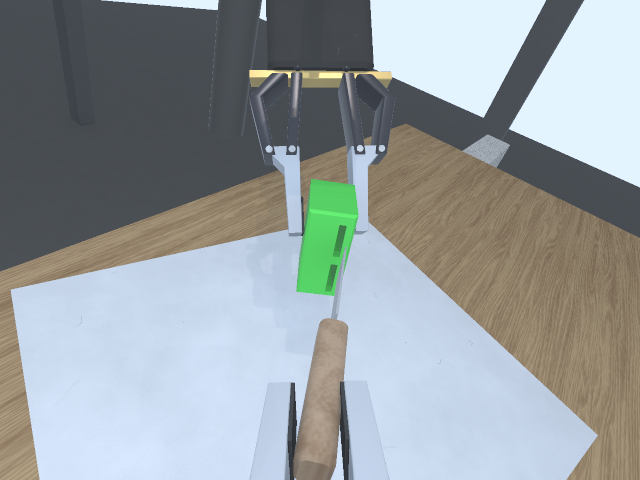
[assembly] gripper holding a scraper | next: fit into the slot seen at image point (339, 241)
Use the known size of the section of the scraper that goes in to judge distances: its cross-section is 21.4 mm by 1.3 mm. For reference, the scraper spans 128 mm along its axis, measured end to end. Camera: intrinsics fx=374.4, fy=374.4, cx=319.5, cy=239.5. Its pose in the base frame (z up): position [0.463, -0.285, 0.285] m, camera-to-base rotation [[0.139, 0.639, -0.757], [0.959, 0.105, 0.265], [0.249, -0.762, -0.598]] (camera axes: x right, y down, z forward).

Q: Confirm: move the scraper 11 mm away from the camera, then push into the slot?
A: No. That move goes the wrong way. Swing the scraper's rear end 6° right and 8° away from the camera, pivoting on its tip. Move the scraper 11 mm towards the camera. Then slide it straight in.
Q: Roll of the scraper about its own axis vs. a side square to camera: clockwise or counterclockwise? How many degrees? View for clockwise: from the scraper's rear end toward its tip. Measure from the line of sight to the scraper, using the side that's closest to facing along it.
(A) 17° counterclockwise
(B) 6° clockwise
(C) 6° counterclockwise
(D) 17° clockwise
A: B
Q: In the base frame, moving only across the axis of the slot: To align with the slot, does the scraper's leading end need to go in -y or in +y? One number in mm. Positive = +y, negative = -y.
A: -4
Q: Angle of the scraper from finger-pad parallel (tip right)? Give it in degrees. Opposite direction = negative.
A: 9
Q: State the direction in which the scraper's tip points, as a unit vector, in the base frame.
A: [-0.95, 0.30, -0.10]
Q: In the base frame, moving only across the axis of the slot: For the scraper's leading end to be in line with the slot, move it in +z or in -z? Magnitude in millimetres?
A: 10 mm +z
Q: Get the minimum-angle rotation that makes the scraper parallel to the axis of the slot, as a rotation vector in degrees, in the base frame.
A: [1, 5, 8]
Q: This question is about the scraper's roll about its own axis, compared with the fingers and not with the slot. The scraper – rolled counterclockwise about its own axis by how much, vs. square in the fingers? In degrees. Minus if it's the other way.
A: -11
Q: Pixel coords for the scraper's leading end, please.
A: [342, 260]
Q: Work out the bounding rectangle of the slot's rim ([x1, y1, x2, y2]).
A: [332, 224, 346, 257]
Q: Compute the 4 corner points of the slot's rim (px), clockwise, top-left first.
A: [339, 224], [346, 225], [339, 257], [332, 256]
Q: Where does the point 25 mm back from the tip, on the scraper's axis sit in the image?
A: [338, 284]
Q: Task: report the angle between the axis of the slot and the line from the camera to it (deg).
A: 37
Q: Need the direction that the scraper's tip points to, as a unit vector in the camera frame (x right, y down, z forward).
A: [0.13, -0.50, 0.86]
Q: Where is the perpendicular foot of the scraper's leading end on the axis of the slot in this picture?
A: [339, 246]
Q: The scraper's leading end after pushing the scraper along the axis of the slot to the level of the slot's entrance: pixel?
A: [341, 255]
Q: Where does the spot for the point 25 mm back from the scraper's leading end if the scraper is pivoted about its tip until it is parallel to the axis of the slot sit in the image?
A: [343, 289]
